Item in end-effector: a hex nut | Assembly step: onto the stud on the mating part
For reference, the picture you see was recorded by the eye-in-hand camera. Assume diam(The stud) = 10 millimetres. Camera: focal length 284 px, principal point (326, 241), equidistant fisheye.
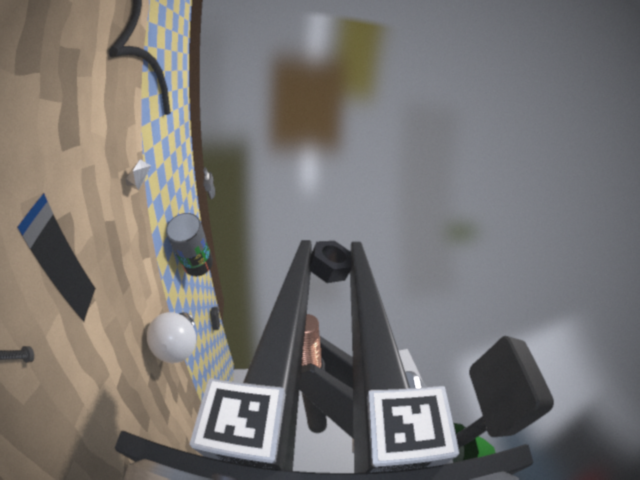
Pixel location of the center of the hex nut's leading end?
(327, 268)
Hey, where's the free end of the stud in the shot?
(305, 322)
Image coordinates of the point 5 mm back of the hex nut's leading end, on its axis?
(331, 260)
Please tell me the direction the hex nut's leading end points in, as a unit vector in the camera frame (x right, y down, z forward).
[-0.33, 0.75, 0.57]
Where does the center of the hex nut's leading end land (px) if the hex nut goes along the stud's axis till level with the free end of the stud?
(327, 282)
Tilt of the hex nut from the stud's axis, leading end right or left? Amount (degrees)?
Left, 20 degrees
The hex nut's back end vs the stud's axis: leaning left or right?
Right
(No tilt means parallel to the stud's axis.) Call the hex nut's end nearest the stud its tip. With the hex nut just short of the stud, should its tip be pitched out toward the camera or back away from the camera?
Out toward the camera
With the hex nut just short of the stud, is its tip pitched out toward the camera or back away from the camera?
Back away from the camera
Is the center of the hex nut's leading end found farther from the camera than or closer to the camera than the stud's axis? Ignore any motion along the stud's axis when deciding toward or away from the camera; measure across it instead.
Farther
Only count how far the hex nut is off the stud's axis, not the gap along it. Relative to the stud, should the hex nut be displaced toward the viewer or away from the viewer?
Toward the viewer
